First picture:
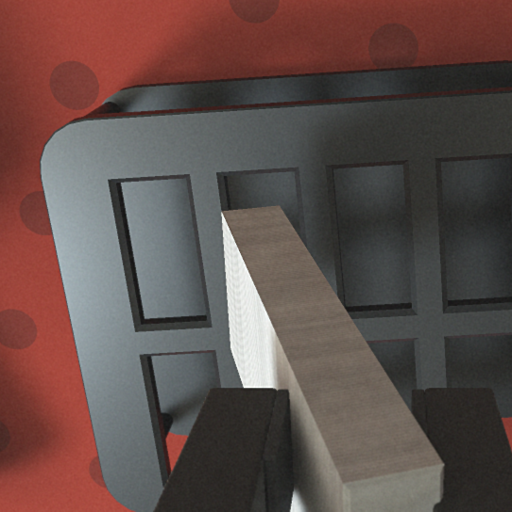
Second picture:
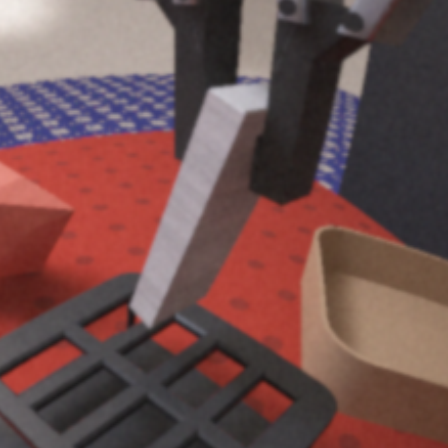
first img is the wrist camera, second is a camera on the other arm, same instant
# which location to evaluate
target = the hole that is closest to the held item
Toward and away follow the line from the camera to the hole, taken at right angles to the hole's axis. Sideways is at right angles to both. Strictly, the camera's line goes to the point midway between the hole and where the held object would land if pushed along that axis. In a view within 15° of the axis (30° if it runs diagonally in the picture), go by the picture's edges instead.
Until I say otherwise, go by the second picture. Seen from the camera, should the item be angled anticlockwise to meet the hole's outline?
Yes

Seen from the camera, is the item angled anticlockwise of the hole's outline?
No

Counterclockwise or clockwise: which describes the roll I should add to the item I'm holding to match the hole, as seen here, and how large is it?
Counterclockwise, 3.8°.

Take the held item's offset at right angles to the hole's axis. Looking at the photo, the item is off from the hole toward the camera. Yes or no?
No

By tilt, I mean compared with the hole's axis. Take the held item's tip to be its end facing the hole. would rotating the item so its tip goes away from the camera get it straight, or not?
no

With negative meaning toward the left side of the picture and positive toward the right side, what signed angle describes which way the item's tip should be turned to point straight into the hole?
+12.3°
